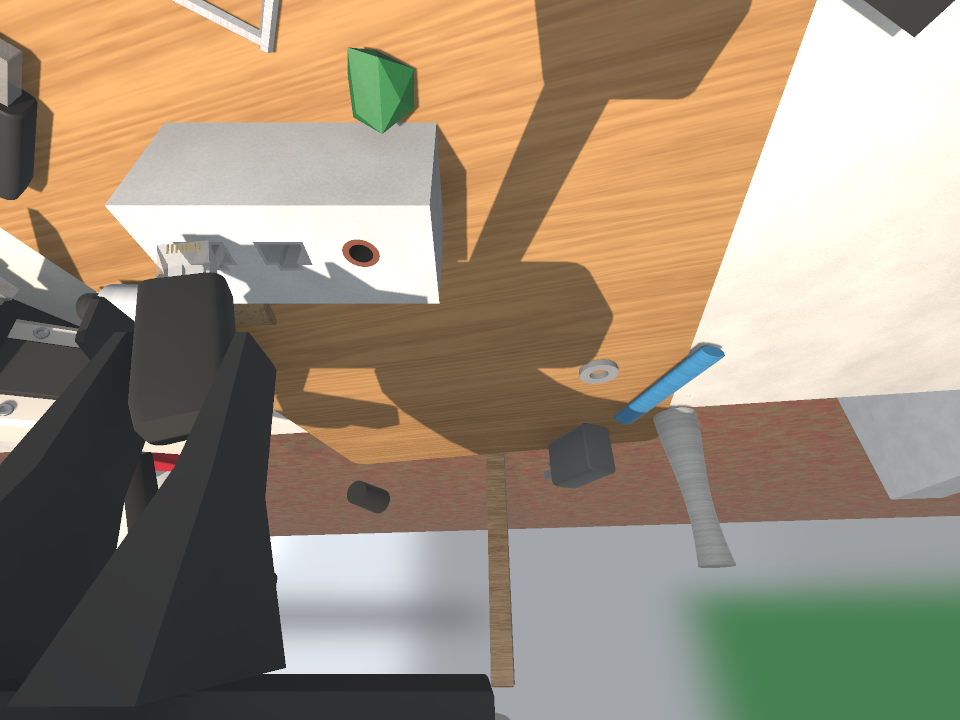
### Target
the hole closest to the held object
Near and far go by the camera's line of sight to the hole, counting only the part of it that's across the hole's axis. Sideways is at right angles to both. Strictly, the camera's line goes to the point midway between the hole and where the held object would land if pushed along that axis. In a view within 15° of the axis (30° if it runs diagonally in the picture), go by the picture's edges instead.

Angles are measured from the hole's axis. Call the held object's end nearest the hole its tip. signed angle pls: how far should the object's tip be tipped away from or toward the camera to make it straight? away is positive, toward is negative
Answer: -14°
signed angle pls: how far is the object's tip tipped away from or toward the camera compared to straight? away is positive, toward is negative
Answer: +14°
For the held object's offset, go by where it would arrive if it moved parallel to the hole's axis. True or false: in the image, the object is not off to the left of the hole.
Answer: False
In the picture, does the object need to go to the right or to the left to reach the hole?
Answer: It needs to go to the right.
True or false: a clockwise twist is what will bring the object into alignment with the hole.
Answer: False
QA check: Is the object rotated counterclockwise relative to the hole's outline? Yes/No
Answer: No
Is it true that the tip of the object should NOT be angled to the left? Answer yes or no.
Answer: yes
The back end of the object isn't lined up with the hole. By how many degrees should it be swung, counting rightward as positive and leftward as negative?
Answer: -14°
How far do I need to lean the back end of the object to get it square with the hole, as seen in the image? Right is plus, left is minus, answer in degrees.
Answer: -14°
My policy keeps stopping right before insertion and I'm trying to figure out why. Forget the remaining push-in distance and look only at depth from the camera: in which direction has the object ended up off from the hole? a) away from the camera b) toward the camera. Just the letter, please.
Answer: b
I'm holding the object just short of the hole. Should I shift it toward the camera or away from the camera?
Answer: I should shift it away from the camera.
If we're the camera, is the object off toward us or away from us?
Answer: toward us
